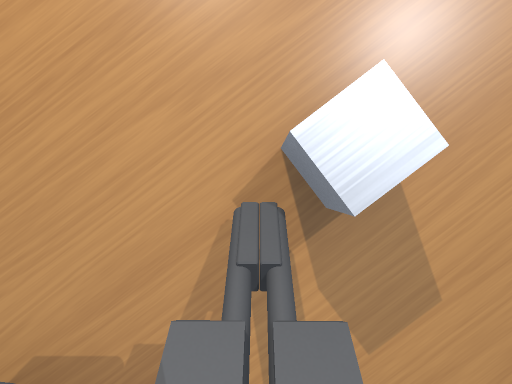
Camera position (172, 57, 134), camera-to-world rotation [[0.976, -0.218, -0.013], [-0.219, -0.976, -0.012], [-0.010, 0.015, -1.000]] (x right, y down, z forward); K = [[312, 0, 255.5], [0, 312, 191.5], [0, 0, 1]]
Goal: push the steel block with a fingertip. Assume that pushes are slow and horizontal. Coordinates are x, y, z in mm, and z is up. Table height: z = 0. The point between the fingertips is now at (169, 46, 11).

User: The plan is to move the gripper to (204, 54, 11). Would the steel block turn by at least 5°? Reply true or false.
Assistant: true
